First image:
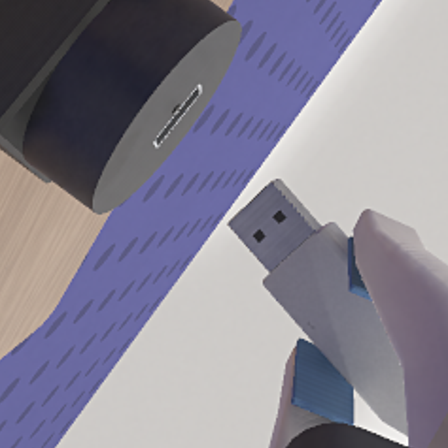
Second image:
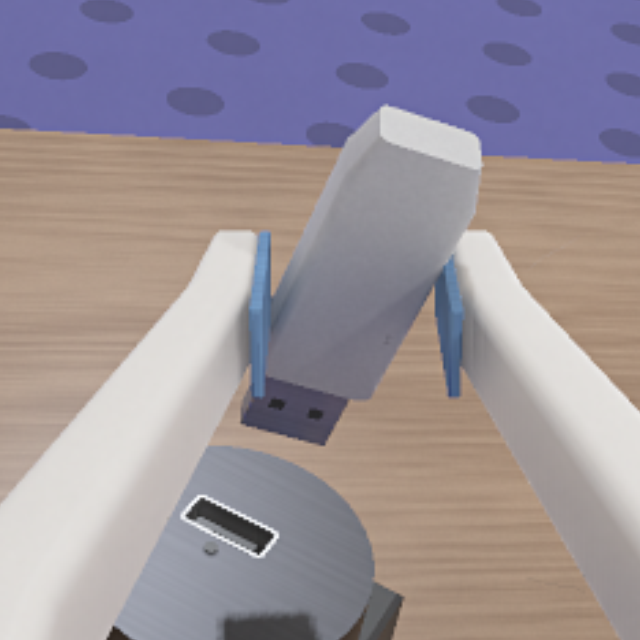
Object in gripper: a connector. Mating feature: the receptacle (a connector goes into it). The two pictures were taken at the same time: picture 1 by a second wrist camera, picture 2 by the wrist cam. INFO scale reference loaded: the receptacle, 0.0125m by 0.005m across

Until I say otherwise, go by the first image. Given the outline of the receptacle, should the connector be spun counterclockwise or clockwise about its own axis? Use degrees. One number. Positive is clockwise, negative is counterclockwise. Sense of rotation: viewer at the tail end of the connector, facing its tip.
27
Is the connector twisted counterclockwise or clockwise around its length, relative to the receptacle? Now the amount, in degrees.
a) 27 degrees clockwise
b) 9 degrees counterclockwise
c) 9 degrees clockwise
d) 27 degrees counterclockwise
d
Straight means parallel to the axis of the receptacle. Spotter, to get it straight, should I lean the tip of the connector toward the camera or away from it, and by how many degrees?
Toward the camera, 2°
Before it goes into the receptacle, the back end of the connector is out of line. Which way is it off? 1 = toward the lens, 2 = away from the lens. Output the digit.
1
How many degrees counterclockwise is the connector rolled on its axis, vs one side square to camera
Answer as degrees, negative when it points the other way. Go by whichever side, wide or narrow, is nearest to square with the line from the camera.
21
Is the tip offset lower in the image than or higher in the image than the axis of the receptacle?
Lower
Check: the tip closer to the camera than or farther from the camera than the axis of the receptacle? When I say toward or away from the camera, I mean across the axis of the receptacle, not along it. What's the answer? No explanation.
Farther
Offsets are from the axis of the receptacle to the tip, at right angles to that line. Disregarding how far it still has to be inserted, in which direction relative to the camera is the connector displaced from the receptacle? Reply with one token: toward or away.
away
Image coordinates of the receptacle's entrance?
(177, 116)
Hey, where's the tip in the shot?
(252, 200)
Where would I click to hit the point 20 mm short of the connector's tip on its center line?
(326, 284)
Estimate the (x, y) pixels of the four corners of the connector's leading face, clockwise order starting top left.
(225, 224), (271, 180), (279, 177), (235, 219)
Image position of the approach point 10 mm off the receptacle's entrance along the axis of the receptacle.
(223, 149)
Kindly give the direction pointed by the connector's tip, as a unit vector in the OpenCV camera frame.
[-0.66, -0.75, 0.03]
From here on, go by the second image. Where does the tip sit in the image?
(282, 424)
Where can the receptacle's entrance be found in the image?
(229, 525)
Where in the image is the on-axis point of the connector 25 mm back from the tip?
(349, 295)
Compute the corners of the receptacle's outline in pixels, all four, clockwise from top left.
(201, 496), (276, 534), (259, 556), (182, 517)
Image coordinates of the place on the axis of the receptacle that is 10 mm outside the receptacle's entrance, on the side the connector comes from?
(239, 474)
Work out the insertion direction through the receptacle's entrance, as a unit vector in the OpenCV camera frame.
[-0.17, 0.83, 0.53]
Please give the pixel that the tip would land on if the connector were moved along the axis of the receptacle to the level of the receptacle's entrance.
(261, 527)
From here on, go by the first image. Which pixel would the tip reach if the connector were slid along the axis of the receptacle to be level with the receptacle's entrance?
(165, 135)
